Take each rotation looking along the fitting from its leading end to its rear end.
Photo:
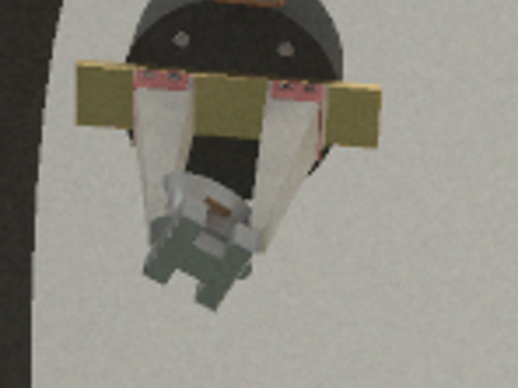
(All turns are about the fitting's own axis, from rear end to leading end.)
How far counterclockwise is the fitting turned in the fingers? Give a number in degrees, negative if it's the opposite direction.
-28
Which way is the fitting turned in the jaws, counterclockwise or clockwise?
clockwise
